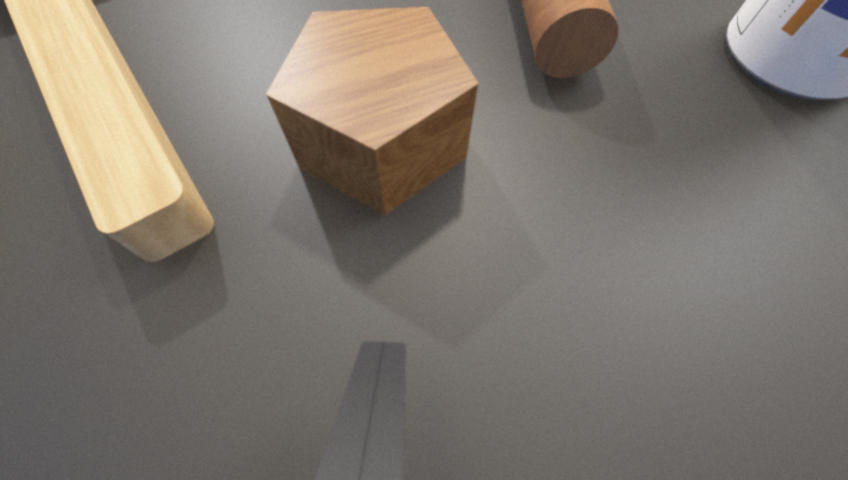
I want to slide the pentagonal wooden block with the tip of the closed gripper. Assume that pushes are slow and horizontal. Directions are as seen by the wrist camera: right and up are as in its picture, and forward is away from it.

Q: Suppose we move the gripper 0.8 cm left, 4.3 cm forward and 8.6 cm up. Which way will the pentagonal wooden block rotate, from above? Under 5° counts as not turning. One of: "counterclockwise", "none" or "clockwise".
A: none

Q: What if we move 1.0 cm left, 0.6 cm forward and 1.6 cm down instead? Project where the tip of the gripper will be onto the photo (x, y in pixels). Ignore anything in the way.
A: (350, 409)

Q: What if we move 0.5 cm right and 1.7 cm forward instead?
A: (408, 337)

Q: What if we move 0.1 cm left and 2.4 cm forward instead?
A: (390, 333)
